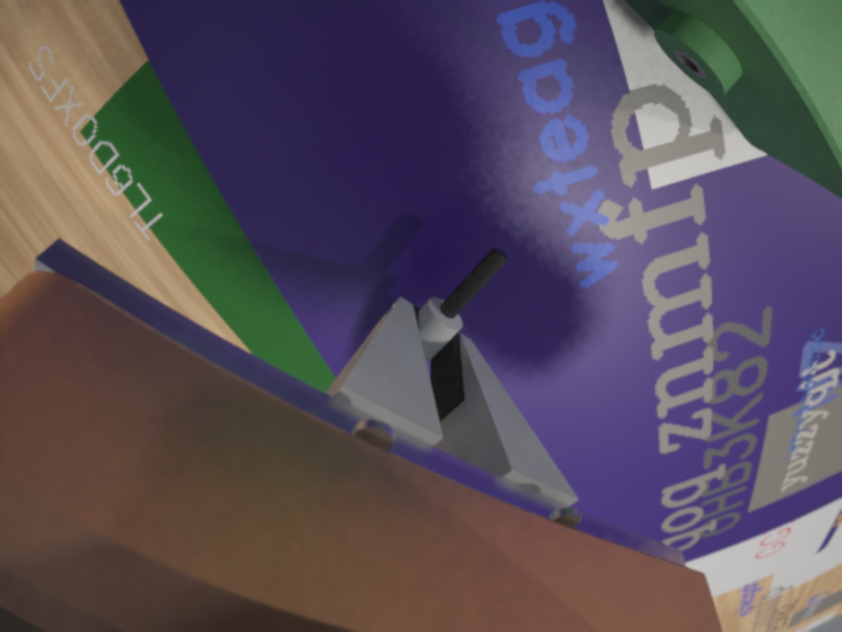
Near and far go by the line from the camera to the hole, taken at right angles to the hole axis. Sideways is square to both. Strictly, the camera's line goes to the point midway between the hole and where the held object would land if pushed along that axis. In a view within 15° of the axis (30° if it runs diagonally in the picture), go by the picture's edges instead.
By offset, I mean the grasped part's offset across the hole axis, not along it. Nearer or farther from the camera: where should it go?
nearer
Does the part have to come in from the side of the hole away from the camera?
Yes
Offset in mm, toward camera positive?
-7 mm
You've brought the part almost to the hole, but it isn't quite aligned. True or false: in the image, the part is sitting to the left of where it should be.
True
